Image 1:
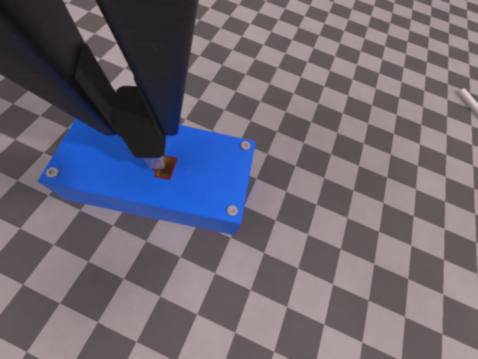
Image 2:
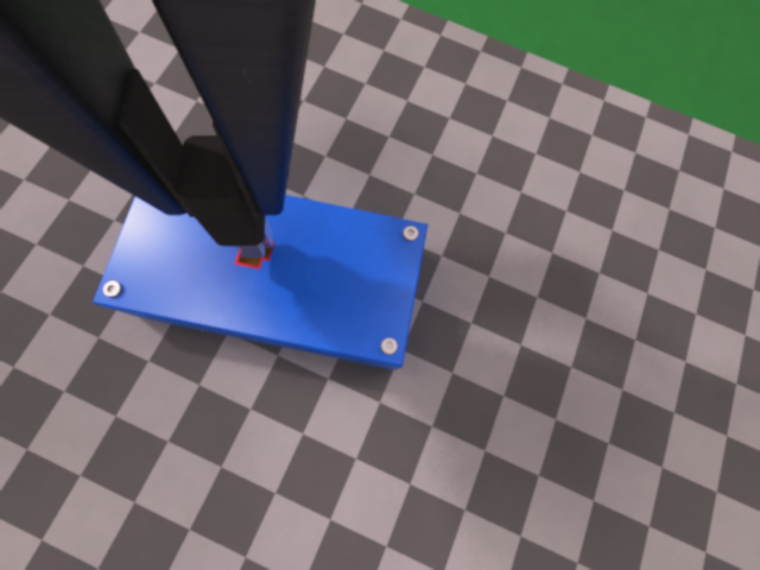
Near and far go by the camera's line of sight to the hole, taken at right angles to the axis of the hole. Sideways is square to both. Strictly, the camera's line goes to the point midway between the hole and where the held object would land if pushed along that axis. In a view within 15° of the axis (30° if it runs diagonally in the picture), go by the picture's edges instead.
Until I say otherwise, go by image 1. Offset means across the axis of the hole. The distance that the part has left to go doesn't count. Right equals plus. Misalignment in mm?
-2 mm
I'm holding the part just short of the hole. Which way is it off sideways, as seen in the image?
Left.
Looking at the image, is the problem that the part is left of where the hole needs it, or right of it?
It's left of it.
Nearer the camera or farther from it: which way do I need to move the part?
Nearer the camera.
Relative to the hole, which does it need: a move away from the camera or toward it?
toward
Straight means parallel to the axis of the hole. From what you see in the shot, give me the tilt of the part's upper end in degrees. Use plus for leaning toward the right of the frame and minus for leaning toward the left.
-2°
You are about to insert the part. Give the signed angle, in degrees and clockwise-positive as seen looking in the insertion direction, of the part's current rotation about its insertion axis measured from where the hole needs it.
-14°
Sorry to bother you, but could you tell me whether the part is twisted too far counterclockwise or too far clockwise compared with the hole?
Counterclockwise
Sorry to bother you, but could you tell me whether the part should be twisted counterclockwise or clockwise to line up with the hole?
Clockwise
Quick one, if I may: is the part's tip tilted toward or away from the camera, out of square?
Away
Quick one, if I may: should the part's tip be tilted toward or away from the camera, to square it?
Toward
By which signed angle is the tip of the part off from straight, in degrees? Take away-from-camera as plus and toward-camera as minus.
+2°
